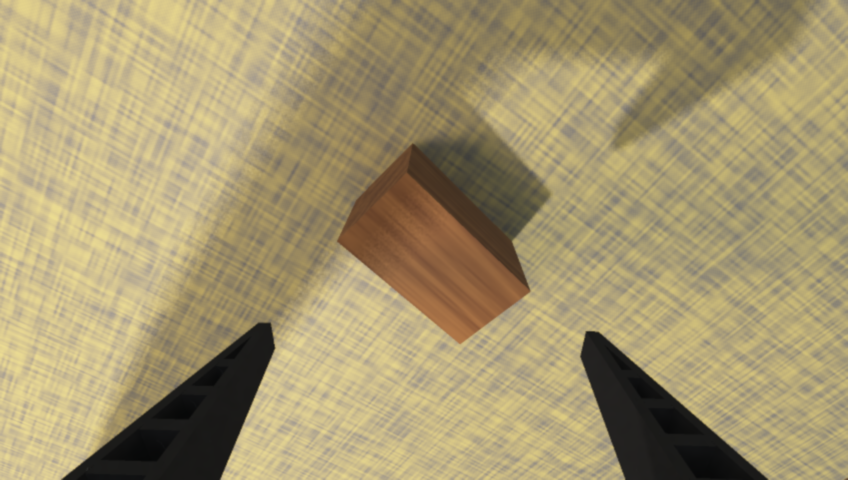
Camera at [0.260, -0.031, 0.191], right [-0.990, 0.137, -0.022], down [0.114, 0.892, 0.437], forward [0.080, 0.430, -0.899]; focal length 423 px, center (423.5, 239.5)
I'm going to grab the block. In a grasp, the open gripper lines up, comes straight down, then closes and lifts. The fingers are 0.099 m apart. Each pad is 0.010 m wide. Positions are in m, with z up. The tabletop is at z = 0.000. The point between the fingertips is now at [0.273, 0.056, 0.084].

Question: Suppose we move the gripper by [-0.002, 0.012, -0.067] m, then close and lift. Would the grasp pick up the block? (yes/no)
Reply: yes

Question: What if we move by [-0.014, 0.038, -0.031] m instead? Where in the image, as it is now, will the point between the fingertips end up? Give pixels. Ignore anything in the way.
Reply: [474, 361]

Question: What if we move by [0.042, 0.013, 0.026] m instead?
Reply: [286, 449]

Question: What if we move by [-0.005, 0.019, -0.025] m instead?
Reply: [448, 335]

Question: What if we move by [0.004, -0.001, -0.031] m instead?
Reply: [417, 287]

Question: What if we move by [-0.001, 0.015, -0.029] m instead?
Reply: [435, 321]

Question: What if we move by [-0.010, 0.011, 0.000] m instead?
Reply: [463, 362]

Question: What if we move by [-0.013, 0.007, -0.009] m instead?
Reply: [467, 336]
